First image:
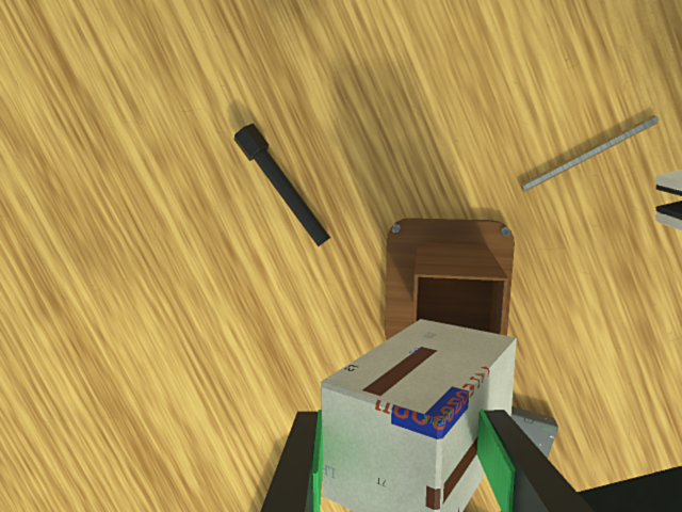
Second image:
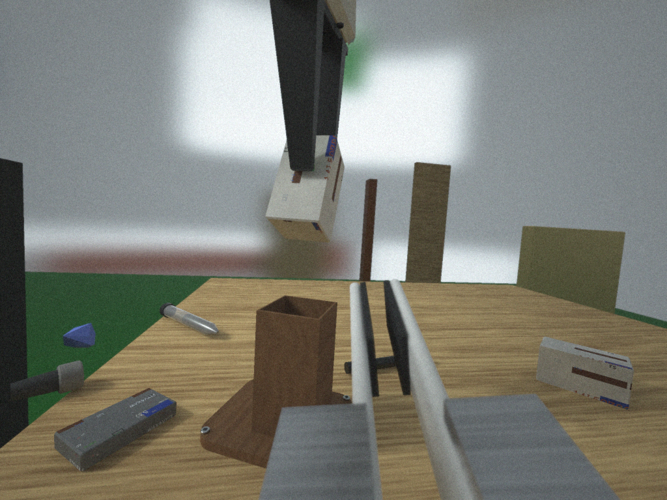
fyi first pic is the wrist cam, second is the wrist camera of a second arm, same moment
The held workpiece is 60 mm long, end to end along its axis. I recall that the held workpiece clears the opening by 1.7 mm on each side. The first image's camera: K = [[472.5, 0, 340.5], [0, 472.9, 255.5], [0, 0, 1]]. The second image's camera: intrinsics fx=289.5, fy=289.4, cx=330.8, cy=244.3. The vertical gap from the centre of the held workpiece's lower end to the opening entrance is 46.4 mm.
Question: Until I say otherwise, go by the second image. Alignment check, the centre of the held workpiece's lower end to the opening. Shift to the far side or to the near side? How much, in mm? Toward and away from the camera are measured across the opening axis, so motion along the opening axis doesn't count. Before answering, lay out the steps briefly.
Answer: The second image: tip at (299, 231), opening at (299, 305)
The first image: tip at (464, 372), opening at (458, 318)
Let g be the gap along the axis, d the offset away from the second image's camera, and s the offset to the right in the second image
s ≈ -2.5 mm
In the second image it looks 44.9 mm out along the axis: 0.96 g + 0.28 d = 44.9
In the first image it looks -1.1 mm across the axis (right is positive): -0.99 d - 0.15 s = -1.1
Solving: g = 46.3 mm, d = 1.5 mm
Answer: near side, 1.5 mm
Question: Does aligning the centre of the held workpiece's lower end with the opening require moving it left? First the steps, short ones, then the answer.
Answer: Tip at (299, 231), opening at (299, 305)
Gap along the axis ≈ 46.4 mm
Pushed straight in, it lands at (295, 304)
Its miss has a component of 4.1 px left
Scale that way ≈ 1.61 px/mm
Offset = 4.1 / 1.61 = 2.5 mm
Answer: no
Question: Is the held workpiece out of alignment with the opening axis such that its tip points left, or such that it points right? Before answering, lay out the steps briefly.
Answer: Tip at (299, 231)
50 mm back along its center line: (315, 163)
If it were straight, that would be at (303, 148)
The difference has a component of 12.6 px right
At about 1.57 px/mm, that's 12.6 / 1.57 = 8.0 mm
Its back end leans asin(8.0 / 50) = 9° that way, so its tip points left
Answer: left
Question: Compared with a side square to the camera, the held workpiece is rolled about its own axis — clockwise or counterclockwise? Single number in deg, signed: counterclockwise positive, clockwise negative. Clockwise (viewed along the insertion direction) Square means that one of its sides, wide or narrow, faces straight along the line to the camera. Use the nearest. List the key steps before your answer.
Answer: Across its tip, its midline runs from (276, 229) to (323, 233)
Square to the camera, that would run from (275, 225) to (323, 236)
So it's rolled about 22° clockwise
Answer: -22
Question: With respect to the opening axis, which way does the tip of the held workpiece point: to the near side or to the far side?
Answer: near side
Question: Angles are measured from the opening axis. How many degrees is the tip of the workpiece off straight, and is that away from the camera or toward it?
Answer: 23°, toward the camera
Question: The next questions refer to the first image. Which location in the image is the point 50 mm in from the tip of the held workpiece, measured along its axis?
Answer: (394, 444)
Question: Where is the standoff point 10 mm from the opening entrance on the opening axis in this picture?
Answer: (459, 327)
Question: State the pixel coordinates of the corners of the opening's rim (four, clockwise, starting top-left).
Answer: (417, 276), (504, 280), (498, 360), (414, 354)
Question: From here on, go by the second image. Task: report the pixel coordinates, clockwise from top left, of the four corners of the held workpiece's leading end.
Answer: (267, 218), (317, 222), (328, 242), (285, 238)
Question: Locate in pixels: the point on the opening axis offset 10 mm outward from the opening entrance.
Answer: (300, 290)
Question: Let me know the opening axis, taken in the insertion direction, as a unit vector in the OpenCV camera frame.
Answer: [-0.06, 1.00, 0.08]
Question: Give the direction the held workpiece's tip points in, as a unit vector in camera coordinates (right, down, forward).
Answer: [-0.17, 0.93, -0.32]
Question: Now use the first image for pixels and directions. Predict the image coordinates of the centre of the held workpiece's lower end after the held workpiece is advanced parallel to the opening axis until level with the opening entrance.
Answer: (456, 325)
